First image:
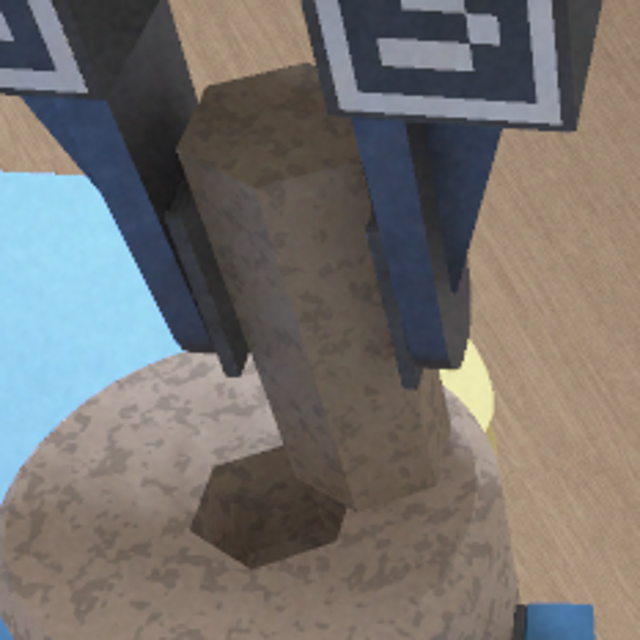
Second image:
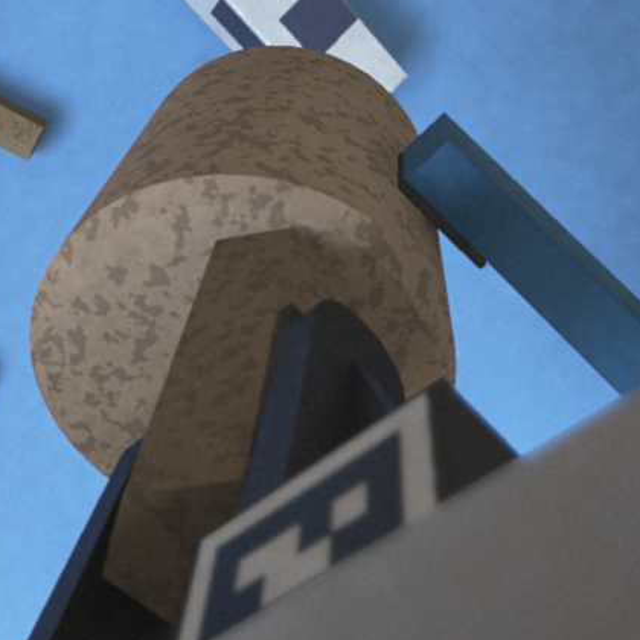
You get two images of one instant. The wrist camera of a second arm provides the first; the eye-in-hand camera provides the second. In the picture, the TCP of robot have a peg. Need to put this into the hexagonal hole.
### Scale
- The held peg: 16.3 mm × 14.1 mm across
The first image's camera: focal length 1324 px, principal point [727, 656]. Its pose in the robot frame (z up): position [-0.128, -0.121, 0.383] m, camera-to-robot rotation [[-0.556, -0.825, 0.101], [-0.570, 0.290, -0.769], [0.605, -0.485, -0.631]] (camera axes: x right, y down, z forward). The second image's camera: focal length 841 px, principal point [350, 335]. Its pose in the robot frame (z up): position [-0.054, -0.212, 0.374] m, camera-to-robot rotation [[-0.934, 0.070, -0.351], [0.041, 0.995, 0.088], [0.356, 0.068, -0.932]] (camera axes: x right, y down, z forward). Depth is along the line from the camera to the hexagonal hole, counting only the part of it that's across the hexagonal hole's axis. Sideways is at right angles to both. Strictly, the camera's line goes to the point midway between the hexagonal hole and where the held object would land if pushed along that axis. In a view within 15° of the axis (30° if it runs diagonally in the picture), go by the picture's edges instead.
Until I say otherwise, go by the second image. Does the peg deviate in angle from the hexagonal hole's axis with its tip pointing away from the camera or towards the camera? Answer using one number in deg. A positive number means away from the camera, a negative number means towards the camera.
0
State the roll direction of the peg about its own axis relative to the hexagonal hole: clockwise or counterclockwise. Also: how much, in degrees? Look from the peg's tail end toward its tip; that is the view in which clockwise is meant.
1 degree counterclockwise
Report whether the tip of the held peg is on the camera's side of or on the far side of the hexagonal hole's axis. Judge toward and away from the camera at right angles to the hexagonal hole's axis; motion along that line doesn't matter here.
camera's side
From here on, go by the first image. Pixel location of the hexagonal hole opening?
[274, 503]
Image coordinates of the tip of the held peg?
[374, 451]
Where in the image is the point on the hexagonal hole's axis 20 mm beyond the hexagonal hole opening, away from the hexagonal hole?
[215, 351]
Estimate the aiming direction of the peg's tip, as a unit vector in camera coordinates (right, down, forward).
[-0.03, 0.56, 0.83]
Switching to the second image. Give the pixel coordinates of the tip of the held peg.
[271, 292]
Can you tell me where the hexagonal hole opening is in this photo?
[264, 377]
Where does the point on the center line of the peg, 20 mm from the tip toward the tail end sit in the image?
[246, 408]
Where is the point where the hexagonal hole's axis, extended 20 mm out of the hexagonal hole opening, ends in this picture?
[241, 501]
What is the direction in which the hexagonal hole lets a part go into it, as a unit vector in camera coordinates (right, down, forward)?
[0.02, -0.54, 0.84]
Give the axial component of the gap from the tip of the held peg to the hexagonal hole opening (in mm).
0.2
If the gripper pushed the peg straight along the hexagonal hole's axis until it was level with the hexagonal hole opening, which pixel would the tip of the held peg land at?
[271, 291]
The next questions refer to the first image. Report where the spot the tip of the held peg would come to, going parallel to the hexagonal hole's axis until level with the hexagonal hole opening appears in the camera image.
[374, 452]
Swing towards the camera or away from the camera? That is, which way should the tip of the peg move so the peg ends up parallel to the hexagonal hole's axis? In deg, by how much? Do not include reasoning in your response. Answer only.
0 degrees
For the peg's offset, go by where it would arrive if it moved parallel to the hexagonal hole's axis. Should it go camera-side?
Yes.
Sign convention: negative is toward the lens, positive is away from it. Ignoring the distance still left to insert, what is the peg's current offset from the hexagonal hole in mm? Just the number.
3.1
